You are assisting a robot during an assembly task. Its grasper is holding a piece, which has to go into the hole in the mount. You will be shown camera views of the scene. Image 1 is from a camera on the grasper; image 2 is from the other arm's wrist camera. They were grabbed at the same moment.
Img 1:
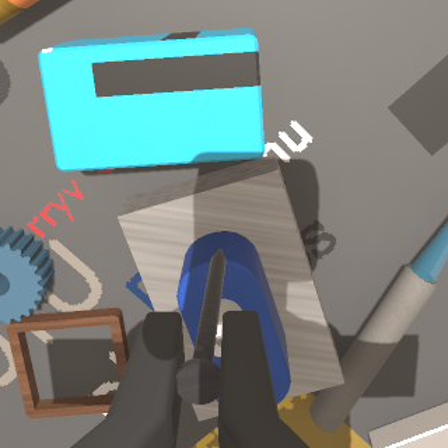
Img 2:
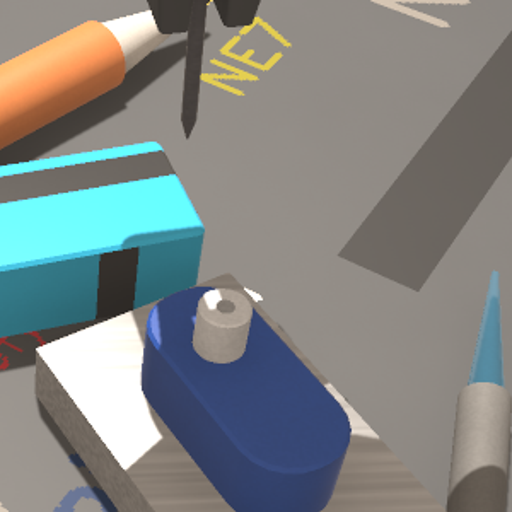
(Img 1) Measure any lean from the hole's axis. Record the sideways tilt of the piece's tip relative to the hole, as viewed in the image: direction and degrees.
Right, 2°

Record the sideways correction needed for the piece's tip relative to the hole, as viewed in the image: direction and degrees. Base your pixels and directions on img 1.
Left, 2°

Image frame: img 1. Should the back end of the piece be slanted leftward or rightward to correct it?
It should be slanted rightward.

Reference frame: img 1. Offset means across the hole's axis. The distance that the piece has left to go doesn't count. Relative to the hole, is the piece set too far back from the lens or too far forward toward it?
Too far forward toward the lens, 30.8 mm.

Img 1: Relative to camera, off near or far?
Near
